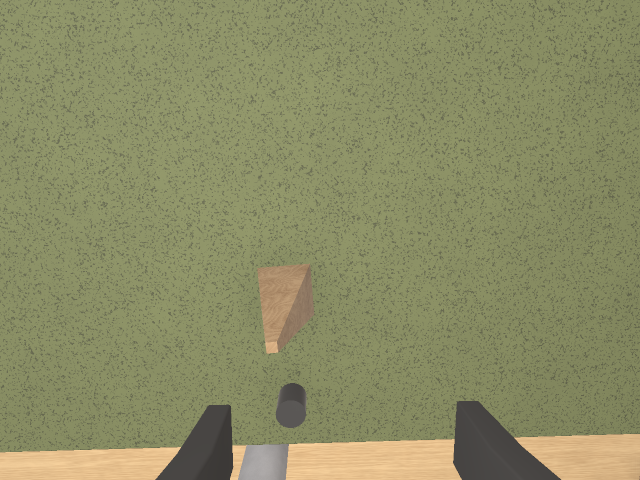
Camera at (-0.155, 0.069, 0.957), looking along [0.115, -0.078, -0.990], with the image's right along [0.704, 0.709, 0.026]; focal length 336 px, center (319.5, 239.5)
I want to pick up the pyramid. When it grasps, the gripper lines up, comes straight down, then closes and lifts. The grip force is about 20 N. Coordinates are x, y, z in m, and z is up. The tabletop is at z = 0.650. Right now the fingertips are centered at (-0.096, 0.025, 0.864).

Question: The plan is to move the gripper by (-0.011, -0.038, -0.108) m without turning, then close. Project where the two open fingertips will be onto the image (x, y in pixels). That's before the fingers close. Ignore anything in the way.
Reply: (217, 342) and (325, 341)

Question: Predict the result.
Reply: It's held firmly, and lifts cleanly.
